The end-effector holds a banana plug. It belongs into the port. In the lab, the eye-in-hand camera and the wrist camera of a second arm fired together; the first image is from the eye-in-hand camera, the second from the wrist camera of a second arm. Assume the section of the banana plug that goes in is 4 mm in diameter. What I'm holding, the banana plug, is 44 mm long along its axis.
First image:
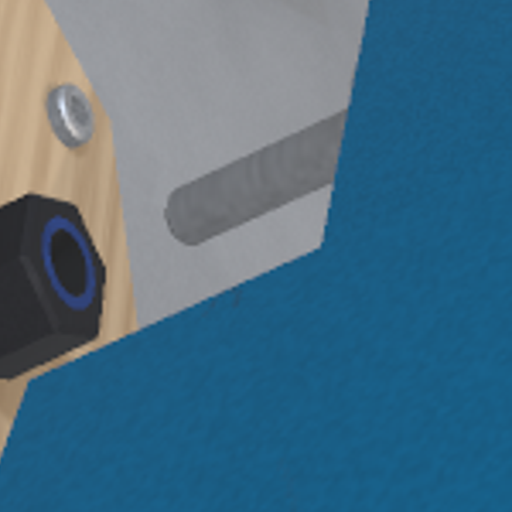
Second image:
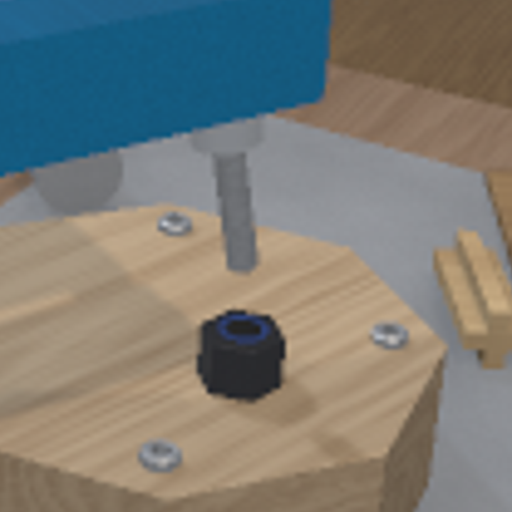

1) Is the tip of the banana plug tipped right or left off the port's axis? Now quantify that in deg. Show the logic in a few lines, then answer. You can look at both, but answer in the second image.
Tip at (243, 268)
10 mm back along its center line: (234, 197)
If it were straight, that would be at (249, 196)
The difference has a component of 15.0 px left
At about 8.2 px/mm, that's 15.0 / 8.2 = 1.8 mm
Its back end leans asin(1.8 / 10) = 10° that way, so its tip points right
=> right, 10°
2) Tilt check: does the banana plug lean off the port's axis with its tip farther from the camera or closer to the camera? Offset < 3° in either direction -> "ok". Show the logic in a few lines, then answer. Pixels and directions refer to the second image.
Tip at (243, 268)
10 mm back along its center line: (234, 197)
If it were straight, that would be at (249, 196)
The difference has a component of 1.3 px closer to the camera
At about 3.67 px/mm, that's 1.3 / 3.67 = 0.4 mm
Its back end leans asin(0.4 / 10) = 2° that way, so its tip points farther from the camera
=> ok
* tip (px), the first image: (179, 219)
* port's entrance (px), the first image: (68, 262)
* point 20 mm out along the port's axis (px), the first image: (318, 143)
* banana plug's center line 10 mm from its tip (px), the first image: (294, 166)
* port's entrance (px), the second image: (243, 328)
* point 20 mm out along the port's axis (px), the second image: (256, 186)
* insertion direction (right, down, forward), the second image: [-0.08, 0.92, 0.38]
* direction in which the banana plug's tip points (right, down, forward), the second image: [0.10, 0.91, 0.40]
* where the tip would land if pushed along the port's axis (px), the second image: (237, 331)
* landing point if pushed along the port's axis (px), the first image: (66, 273)
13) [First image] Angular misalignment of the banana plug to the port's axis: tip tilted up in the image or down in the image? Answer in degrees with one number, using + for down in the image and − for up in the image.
-1
